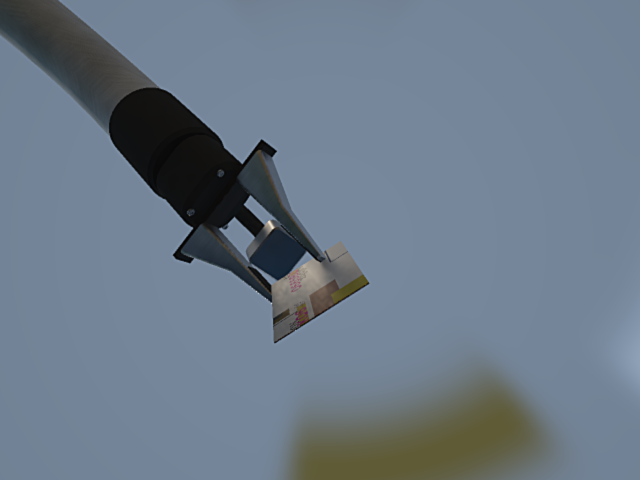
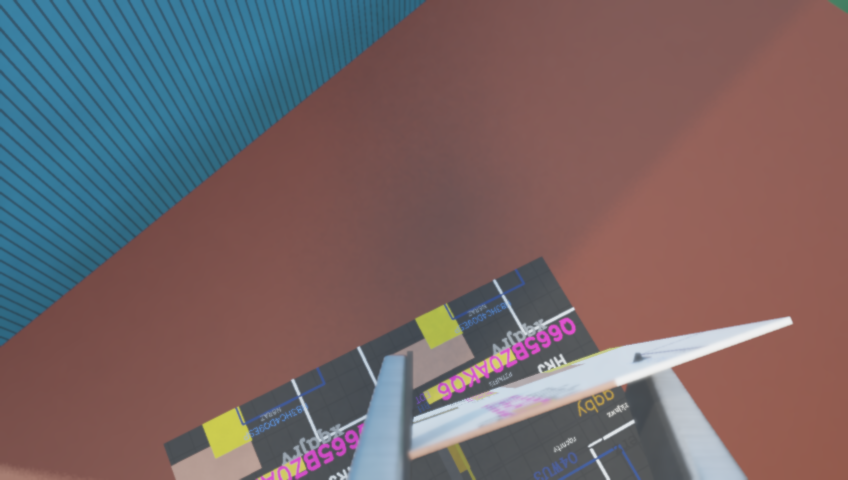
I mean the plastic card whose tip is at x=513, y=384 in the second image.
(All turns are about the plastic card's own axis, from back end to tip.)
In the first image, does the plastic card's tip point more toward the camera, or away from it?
Toward

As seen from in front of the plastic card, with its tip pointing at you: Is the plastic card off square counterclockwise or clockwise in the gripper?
Clockwise

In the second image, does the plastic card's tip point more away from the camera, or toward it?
Away

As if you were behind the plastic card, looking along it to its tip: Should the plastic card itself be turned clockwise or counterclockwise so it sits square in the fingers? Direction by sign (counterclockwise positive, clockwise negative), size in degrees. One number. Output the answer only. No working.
-19

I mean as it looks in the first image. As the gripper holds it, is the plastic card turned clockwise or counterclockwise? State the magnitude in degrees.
Clockwise, 19 degrees

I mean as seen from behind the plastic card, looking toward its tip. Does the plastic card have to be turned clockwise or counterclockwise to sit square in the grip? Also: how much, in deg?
Clockwise, 19 degrees
